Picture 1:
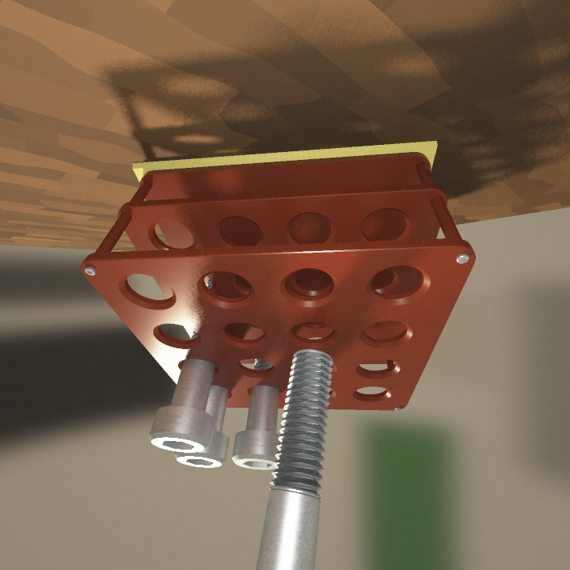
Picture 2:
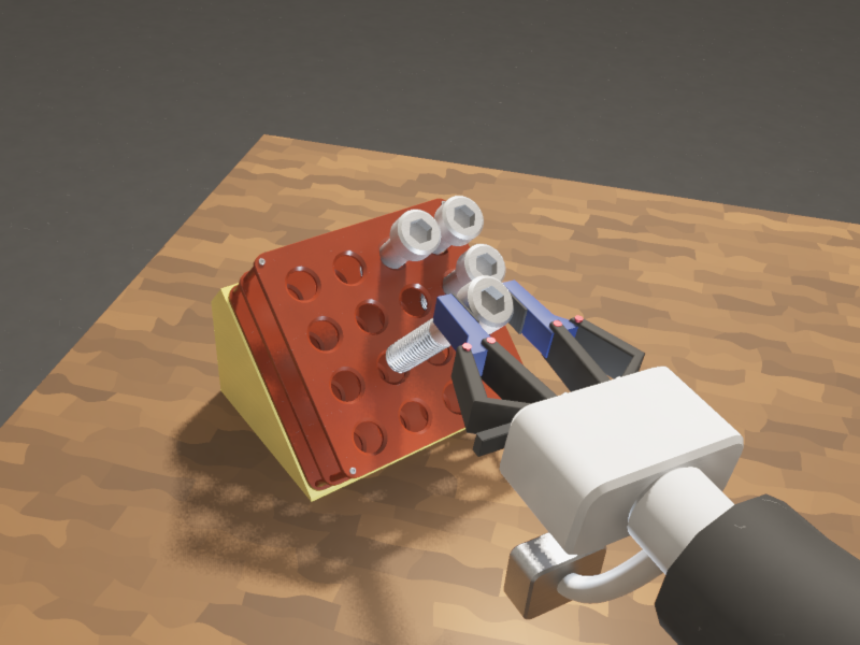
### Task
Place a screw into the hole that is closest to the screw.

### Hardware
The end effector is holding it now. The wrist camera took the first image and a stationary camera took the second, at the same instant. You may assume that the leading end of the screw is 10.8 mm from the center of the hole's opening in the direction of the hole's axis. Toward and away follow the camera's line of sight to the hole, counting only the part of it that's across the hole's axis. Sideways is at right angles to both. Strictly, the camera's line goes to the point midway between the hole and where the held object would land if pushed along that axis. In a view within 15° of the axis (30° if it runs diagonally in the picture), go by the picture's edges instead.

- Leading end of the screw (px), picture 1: (312, 358)
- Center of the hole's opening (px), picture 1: (312, 335)
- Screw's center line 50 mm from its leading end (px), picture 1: (297, 474)
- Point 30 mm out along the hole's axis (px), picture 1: (312, 394)
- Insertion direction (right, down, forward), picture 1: [0.06, -0.75, 0.66]
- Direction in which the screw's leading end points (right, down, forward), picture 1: [0.17, -0.76, 0.62]
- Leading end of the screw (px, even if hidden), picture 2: (398, 358)
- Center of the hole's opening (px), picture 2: (393, 366)
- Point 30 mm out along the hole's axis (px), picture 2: (411, 355)
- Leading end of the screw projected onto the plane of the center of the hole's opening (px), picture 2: (391, 362)
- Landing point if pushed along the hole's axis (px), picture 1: (313, 338)
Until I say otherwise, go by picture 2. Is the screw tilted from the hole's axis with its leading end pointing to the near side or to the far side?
Near side
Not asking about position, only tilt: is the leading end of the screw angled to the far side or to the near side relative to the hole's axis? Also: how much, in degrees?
Near side, 7°
